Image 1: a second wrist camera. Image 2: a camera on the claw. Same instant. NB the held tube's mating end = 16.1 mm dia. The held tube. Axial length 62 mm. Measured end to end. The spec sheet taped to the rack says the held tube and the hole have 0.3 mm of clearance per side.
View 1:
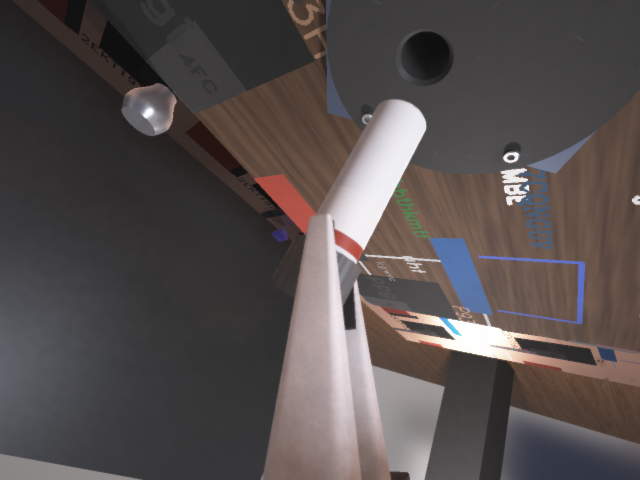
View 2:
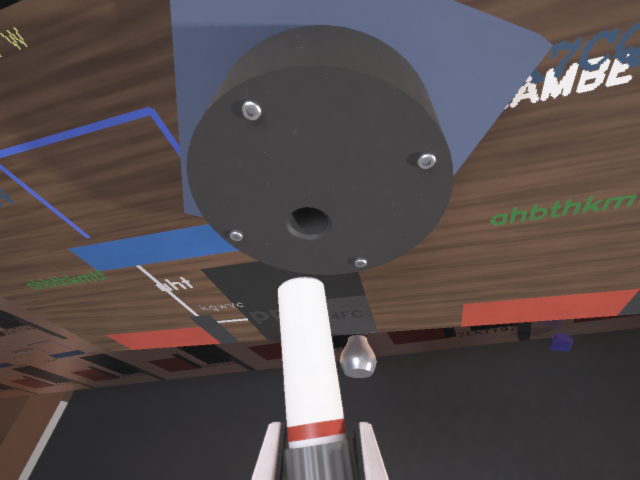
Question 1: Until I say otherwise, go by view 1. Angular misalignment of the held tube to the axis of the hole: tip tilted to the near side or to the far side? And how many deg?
14° to the near side

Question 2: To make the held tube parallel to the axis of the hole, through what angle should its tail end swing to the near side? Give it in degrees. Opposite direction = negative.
14

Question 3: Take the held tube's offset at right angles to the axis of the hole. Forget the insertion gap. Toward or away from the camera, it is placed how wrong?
Too much toward the camera

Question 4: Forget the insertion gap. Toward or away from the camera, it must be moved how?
Away from the camera

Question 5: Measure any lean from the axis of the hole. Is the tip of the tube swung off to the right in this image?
Yes.

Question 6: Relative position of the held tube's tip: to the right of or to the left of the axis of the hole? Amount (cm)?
0.10 cm right
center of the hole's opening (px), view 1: [423, 59]
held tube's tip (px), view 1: [401, 117]
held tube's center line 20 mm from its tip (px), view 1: [372, 172]
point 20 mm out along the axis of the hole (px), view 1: [407, 95]
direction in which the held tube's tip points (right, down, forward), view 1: [0.47, -0.86, 0.19]
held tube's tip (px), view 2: [300, 286]
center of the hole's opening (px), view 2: [308, 224]
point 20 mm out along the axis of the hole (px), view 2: [304, 262]
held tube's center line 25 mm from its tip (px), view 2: [308, 360]
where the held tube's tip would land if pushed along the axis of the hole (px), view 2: [307, 222]
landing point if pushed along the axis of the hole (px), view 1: [427, 58]

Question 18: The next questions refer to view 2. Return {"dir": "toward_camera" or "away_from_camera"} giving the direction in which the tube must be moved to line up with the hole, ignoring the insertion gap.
{"dir": "away_from_camera"}

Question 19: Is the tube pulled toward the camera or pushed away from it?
pulled
